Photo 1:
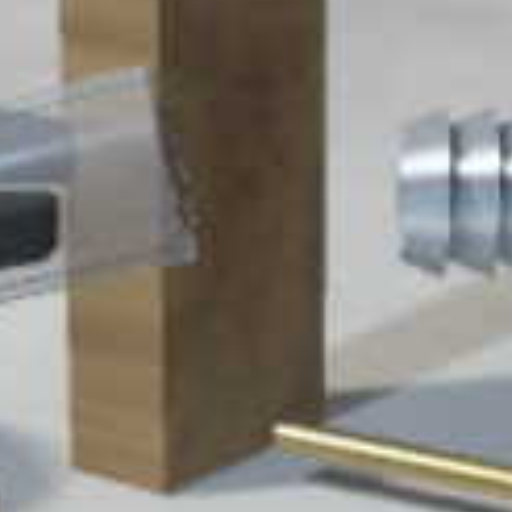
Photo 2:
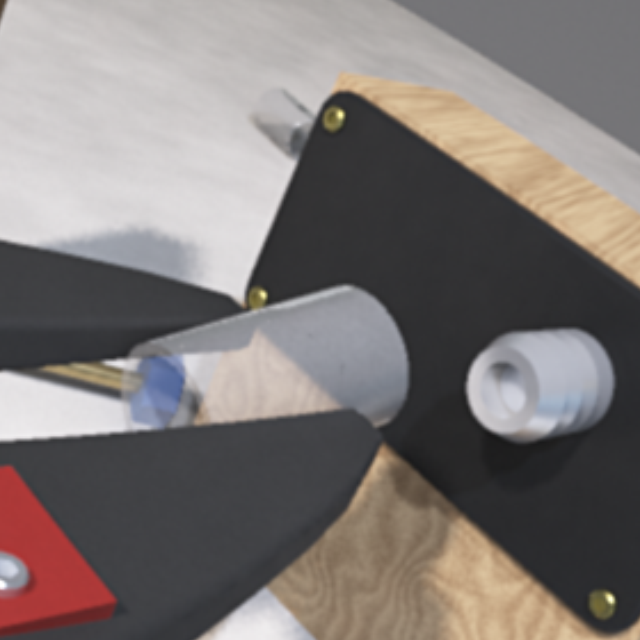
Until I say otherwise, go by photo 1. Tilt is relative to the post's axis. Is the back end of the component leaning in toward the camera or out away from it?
away
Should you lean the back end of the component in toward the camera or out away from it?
toward
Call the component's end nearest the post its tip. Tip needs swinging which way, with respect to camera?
Away from the camera.
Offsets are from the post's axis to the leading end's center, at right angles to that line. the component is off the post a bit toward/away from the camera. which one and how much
away, 9 mm
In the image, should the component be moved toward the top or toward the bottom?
Bottom
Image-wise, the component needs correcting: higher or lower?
Lower
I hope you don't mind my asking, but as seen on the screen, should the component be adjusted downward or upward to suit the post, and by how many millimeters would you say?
Downward, 3 mm
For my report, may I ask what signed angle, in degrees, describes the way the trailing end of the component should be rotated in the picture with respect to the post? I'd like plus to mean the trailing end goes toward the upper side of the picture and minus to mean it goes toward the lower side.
+13°
